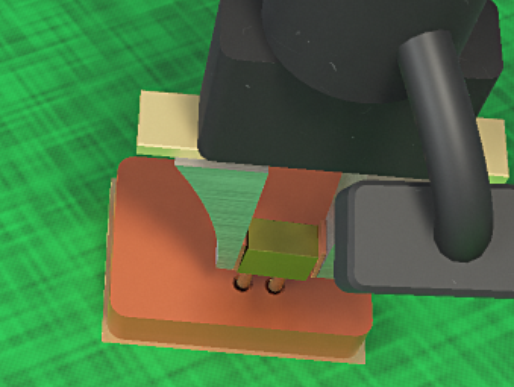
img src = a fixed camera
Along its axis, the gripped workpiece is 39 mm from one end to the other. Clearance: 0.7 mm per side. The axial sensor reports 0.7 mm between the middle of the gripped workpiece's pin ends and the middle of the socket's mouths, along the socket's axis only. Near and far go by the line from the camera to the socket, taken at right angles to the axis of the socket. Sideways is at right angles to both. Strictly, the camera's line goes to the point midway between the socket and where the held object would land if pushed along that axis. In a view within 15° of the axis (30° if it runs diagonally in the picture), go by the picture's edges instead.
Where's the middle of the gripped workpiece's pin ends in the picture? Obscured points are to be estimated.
(258, 284)
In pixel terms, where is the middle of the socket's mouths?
(258, 284)
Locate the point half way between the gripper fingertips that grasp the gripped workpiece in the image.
(274, 258)
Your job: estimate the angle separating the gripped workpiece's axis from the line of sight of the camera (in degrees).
28°
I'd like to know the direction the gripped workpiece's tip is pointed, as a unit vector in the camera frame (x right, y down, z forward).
[-0.03, 0.49, 0.87]
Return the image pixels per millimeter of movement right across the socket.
2.7
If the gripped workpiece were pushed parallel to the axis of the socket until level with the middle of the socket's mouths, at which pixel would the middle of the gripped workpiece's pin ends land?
(258, 285)
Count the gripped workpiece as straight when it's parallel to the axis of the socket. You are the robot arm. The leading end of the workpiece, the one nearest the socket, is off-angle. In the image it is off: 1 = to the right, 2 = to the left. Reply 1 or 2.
2
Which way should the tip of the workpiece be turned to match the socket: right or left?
Right
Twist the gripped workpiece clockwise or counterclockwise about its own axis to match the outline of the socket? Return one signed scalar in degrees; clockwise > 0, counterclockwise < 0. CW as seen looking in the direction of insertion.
-1
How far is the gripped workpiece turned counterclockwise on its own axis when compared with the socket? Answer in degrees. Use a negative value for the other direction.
-1
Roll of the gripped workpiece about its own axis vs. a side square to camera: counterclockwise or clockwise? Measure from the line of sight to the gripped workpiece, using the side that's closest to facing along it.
Counterclockwise
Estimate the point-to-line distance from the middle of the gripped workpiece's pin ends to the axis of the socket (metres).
0.000 m
